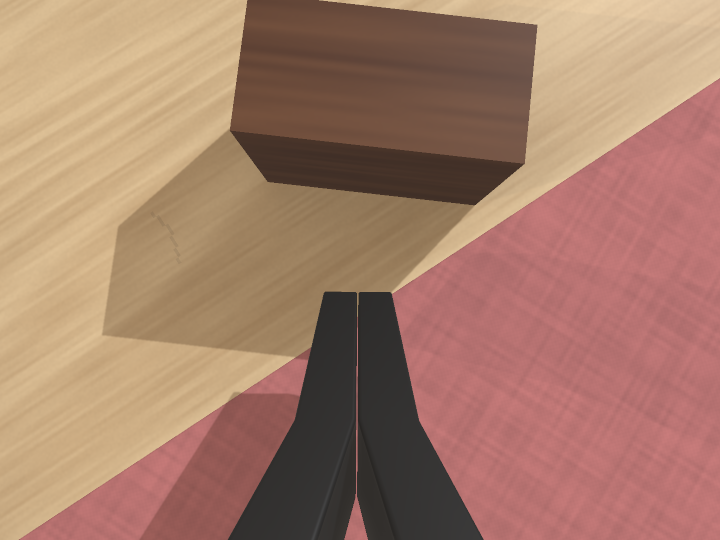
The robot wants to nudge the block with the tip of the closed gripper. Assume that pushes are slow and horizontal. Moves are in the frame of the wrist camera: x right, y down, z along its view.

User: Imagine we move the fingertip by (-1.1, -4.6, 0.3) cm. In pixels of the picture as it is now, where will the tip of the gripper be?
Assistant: (296, 84)

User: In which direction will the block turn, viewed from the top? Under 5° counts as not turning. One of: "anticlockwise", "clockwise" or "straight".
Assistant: clockwise
